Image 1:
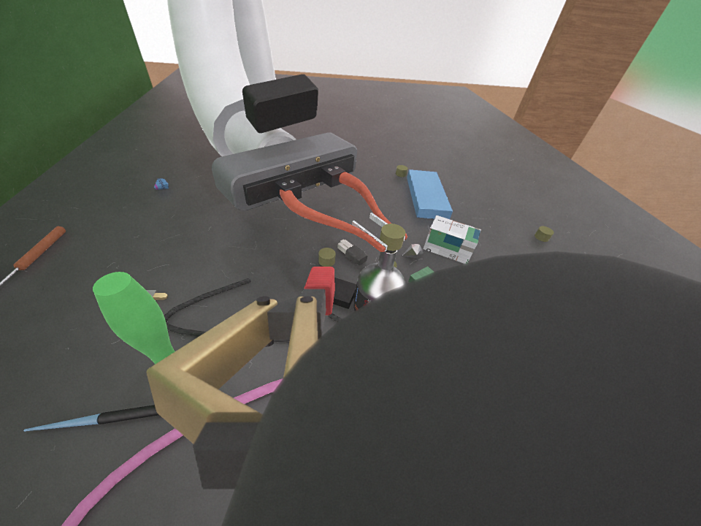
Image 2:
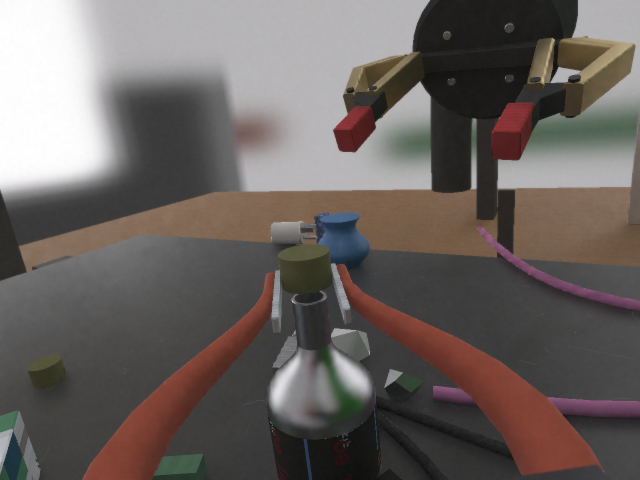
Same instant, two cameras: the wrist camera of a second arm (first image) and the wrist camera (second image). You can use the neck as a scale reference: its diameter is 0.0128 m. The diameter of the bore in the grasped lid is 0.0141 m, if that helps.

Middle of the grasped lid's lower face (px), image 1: (390, 243)
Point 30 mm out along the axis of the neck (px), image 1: (396, 216)
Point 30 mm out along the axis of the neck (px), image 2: (299, 215)
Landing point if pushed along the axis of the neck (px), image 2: (309, 296)
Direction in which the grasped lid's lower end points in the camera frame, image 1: [-0.08, 0.72, 0.69]
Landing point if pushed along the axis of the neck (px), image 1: (389, 248)
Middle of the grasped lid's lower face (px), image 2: (307, 284)
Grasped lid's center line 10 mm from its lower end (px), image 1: (393, 233)
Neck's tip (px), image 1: (389, 248)
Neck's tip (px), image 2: (309, 296)
